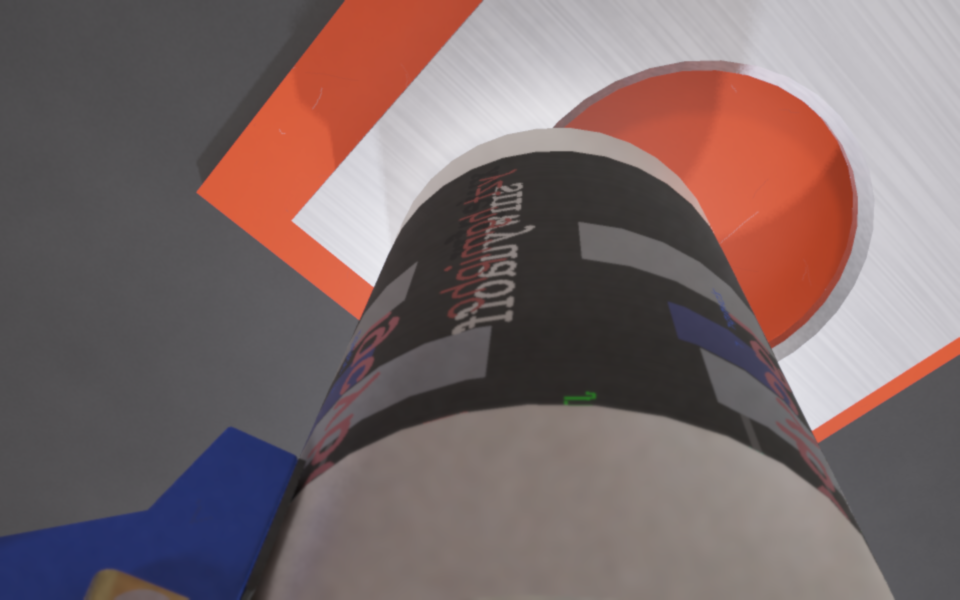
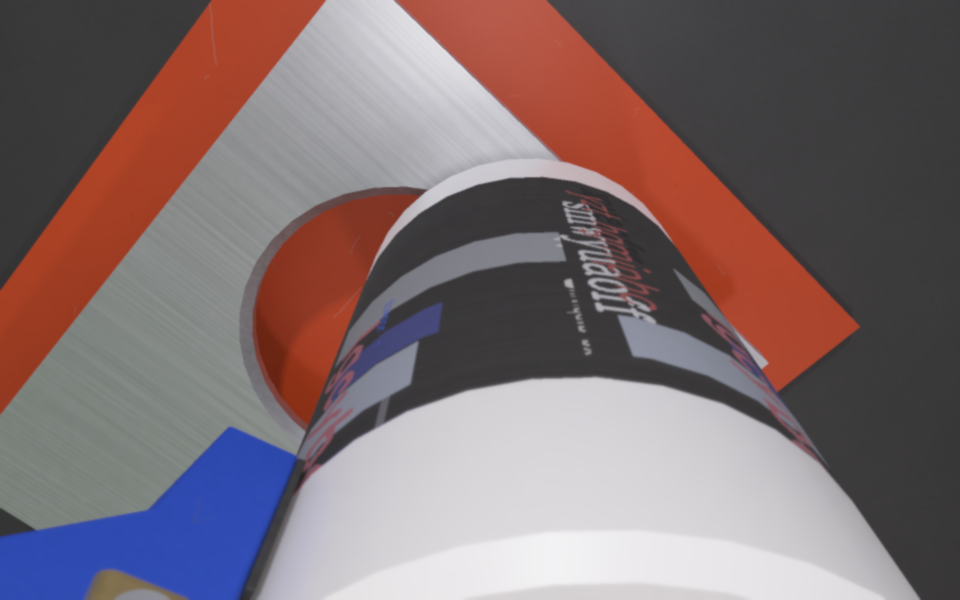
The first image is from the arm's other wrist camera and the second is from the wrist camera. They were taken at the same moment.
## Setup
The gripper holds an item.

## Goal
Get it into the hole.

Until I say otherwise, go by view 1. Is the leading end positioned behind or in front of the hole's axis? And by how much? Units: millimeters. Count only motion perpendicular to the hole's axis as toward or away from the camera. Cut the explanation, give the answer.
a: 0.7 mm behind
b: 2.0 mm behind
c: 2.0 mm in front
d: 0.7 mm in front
b

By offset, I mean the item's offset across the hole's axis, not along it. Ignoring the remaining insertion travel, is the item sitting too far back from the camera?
Yes.

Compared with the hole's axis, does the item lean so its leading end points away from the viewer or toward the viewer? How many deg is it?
0°

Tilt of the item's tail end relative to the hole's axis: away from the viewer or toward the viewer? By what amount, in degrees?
0°

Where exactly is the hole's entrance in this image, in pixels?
[683, 245]

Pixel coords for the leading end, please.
[551, 282]

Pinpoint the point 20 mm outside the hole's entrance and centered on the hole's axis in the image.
[704, 297]

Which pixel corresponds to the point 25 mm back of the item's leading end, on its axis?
[552, 353]

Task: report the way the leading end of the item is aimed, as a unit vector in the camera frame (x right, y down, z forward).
[0.08, -0.48, 0.87]

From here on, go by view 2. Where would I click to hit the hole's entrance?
[404, 347]

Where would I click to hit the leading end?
[524, 311]

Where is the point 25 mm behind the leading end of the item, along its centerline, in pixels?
[531, 374]

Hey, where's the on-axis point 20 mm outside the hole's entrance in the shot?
[391, 399]

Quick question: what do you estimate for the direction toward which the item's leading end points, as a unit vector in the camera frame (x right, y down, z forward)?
[0.01, -0.40, 0.92]

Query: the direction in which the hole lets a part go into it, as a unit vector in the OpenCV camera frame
[0.02, -0.40, 0.92]

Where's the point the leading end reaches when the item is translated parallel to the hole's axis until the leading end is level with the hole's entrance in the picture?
[524, 310]

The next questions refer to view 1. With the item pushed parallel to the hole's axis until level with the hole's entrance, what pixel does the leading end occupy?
[551, 281]
